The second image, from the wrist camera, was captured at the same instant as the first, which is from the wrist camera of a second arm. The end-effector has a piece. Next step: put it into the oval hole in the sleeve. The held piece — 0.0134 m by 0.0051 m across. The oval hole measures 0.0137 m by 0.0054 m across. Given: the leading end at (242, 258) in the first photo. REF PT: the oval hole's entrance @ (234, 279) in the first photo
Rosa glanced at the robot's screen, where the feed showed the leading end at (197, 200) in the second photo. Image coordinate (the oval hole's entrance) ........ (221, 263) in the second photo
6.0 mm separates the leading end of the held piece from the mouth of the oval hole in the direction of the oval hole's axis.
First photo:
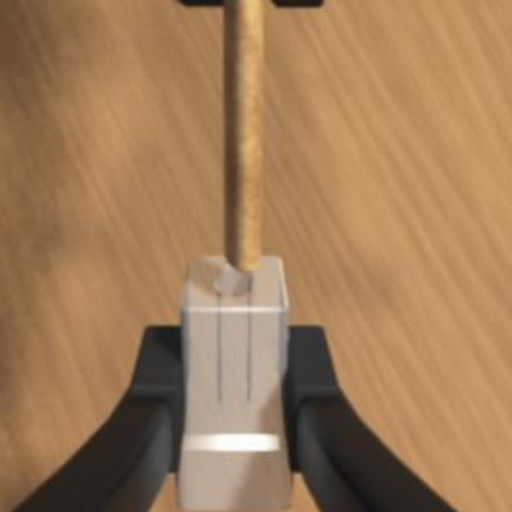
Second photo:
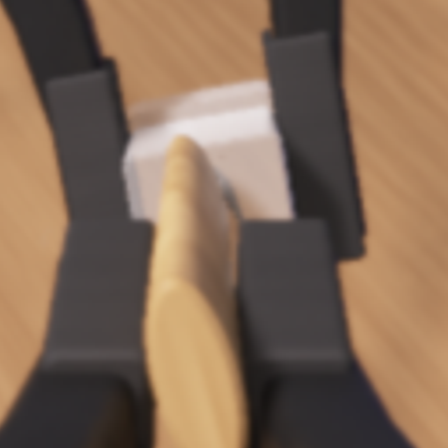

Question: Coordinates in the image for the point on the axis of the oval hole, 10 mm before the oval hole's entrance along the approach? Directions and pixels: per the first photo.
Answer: (234, 217)
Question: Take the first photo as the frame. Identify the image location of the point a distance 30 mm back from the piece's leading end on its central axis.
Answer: (242, 42)
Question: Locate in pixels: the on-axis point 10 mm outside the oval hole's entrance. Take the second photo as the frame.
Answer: (223, 285)
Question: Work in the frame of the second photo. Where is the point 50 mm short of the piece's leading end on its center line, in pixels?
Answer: (197, 323)
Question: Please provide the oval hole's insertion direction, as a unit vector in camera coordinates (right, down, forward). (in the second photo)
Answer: [0.00, -0.17, 0.99]
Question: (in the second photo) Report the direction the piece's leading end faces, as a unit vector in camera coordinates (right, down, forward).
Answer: [0.00, -0.17, 0.99]
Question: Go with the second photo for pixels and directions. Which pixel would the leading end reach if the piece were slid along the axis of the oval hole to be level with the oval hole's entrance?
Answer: (197, 190)
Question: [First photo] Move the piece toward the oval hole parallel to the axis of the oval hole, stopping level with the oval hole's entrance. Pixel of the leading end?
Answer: (241, 297)
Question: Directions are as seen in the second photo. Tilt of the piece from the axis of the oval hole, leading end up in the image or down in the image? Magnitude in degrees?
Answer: 0°
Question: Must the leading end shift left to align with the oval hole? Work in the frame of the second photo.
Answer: no
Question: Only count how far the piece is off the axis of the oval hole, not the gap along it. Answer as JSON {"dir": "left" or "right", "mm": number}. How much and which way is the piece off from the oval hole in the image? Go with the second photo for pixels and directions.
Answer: {"dir": "left", "mm": 2.4}
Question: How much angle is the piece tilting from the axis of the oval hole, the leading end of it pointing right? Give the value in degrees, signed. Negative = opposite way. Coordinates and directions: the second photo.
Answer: 0
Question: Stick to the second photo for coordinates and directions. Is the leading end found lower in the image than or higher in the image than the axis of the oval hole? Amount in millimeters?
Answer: higher, 7.3 mm
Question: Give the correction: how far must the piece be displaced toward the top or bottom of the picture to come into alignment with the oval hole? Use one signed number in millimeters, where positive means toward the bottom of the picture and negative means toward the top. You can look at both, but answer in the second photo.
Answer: +7.3 mm
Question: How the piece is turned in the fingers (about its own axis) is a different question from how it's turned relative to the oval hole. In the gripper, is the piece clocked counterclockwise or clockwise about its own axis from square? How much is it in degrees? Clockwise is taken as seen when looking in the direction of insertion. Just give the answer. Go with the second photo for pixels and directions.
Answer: counterclockwise, 15°
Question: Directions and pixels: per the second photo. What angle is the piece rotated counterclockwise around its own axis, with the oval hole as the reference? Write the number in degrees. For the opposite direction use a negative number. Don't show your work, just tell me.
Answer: +5
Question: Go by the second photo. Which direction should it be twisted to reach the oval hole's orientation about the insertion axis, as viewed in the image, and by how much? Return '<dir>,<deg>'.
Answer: clockwise,5
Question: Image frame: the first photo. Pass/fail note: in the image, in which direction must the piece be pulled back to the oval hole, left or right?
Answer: Left
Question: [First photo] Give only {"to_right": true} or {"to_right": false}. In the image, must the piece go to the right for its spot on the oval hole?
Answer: {"to_right": false}
